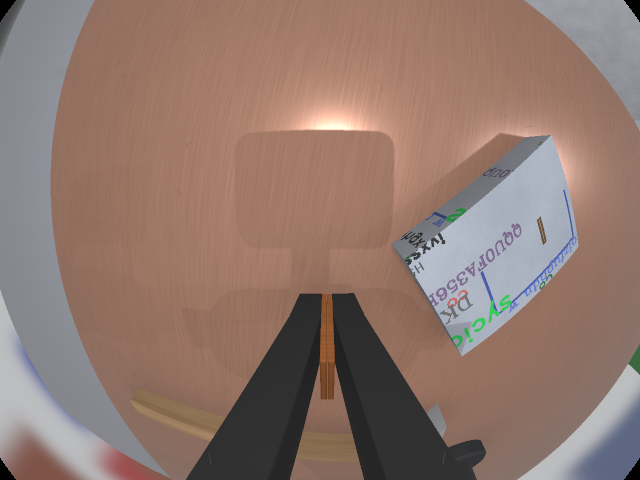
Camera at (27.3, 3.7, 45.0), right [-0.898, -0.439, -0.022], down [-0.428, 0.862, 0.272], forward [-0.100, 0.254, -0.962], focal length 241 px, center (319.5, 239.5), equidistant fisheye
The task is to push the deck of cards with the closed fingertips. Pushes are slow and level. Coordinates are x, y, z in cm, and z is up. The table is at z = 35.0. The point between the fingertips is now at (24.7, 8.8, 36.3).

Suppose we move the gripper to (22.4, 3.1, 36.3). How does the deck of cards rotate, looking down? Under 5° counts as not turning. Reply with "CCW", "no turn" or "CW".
CW
